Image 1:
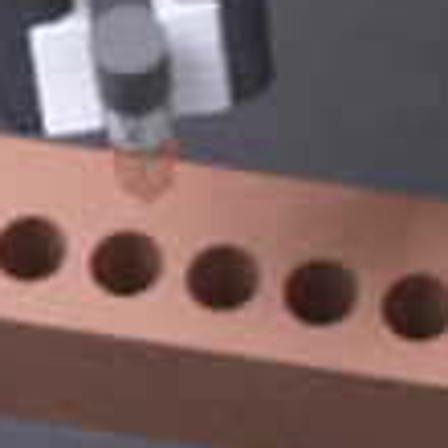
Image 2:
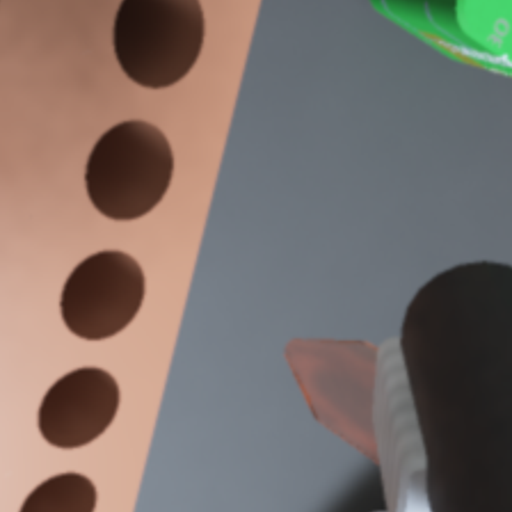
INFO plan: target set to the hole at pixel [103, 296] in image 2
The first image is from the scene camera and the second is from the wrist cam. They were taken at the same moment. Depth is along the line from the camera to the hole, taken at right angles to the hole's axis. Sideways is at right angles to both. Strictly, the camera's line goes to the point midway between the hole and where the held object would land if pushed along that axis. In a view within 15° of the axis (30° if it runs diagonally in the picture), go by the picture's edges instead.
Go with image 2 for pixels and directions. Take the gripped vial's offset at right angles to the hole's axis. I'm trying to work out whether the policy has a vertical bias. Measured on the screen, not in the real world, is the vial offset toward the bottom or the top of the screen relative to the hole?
Top
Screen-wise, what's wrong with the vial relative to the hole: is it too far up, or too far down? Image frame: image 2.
It's too far up on the screen.
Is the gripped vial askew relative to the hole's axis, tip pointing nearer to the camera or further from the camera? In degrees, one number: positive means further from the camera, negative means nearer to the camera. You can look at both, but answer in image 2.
0
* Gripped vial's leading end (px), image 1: (149, 195)
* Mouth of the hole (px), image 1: (126, 263)
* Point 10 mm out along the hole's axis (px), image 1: (121, 232)
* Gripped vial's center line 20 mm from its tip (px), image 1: (140, 127)
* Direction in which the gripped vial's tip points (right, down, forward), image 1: [0.08, 0.35, 0.93]
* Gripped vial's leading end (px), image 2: (292, 348)
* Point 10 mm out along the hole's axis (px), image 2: (147, 329)
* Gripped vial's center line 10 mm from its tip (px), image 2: (360, 392)
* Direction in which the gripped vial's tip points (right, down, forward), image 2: [-0.61, -0.46, 0.65]
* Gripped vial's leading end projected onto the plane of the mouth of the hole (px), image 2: (139, 247)
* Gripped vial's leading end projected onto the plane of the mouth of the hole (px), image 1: (162, 289)
